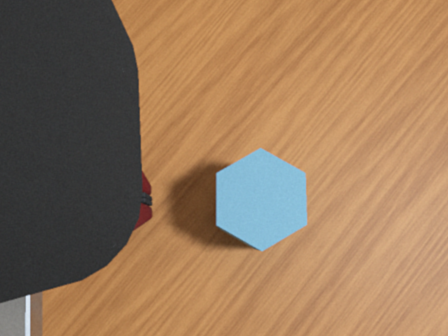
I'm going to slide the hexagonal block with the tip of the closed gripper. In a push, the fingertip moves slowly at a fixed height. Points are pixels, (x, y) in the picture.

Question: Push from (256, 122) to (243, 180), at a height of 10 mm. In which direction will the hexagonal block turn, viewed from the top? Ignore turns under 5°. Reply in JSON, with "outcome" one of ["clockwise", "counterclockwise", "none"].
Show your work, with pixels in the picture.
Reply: In the picture, it goes mostly down.
The center of mass is at (257, 203).
The push's line passes left of the center of mass.
Pushing down, left of the center of mass, turns it counterclockwise.
Answer: {"outcome": "counterclockwise"}
